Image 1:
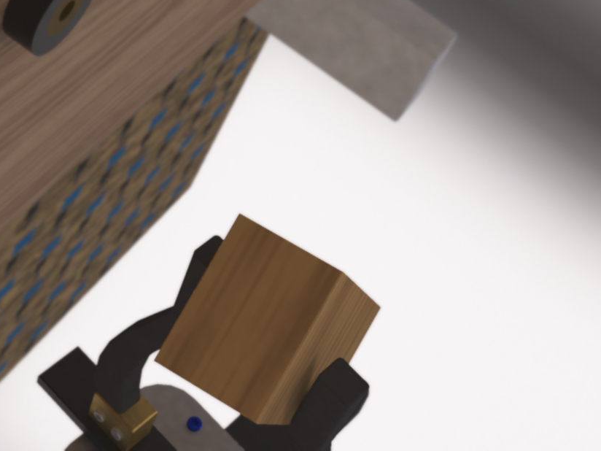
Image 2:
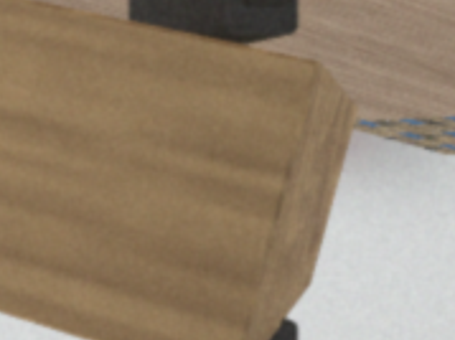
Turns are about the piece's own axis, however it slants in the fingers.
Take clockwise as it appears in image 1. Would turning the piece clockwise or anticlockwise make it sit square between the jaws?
Clockwise
